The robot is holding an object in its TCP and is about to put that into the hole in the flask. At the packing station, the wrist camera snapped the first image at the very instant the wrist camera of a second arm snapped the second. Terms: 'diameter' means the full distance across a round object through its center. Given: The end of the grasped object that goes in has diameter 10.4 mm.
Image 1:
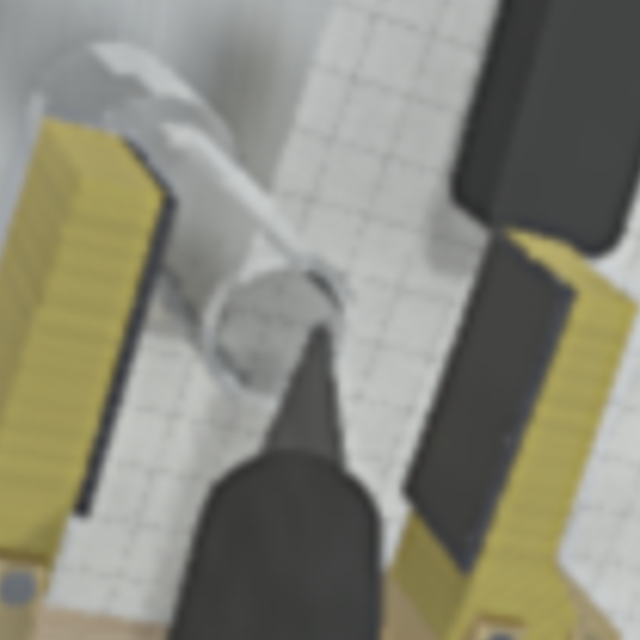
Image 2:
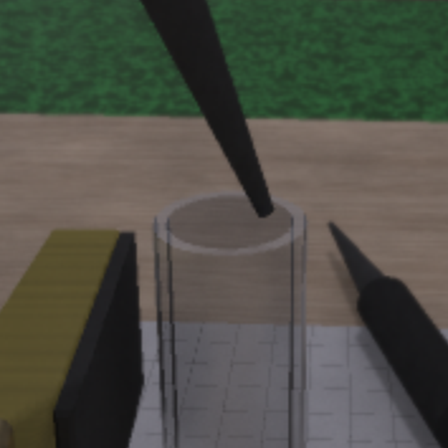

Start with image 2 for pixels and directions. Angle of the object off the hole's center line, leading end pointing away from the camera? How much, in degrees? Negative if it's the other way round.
3
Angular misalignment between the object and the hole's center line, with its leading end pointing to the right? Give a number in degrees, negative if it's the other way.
21
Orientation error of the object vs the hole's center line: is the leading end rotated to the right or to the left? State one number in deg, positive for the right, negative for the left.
21
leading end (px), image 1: (321, 331)
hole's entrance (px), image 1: (281, 332)
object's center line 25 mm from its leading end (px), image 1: (308, 415)
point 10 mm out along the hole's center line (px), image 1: (310, 366)
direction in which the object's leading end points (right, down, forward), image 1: [0.00, -0.42, 0.91]
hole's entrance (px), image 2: (230, 220)
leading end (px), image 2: (266, 212)
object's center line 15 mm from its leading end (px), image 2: (217, 99)
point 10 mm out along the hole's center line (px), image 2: (228, 139)
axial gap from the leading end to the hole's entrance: 0.05 cm
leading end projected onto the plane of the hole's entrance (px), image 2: (266, 216)
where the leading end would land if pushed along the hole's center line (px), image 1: (319, 329)
